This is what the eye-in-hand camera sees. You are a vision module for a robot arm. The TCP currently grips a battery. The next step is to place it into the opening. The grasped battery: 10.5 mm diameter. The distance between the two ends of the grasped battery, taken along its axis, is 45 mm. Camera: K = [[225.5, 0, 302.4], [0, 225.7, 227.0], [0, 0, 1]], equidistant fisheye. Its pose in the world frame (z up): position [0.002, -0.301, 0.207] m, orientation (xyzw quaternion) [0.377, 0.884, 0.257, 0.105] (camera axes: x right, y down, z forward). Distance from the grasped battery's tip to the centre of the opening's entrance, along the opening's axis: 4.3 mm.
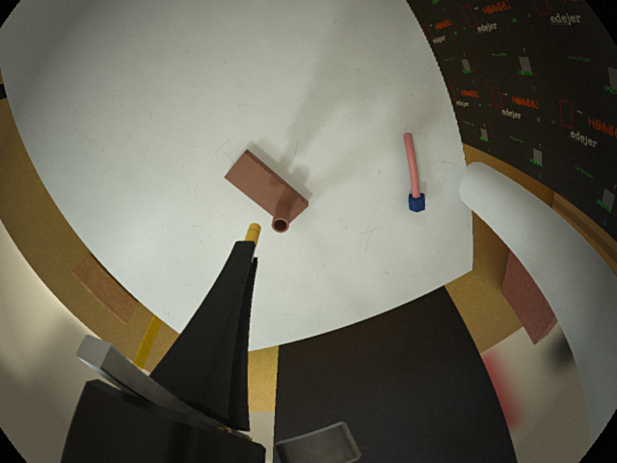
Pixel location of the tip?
(255, 227)
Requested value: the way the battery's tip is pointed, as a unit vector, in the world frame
[0.00, 0.00, -1.00]
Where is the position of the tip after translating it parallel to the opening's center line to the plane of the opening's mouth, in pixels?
(255, 225)
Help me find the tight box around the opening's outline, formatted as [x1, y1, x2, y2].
[273, 219, 286, 230]
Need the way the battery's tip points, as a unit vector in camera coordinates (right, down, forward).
[-0.01, -0.53, 0.85]
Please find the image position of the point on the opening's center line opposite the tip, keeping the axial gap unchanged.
(279, 228)
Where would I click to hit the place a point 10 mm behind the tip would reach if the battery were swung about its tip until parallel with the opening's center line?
(252, 234)
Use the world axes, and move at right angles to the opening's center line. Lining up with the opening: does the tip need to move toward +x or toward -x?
-x
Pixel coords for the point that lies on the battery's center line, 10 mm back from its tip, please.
(252, 234)
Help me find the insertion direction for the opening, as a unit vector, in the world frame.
[0.00, 0.00, -1.00]
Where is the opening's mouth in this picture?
(280, 225)
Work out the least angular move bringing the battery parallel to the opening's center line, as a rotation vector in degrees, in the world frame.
[0, 0, 0]
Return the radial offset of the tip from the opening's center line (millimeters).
21.2
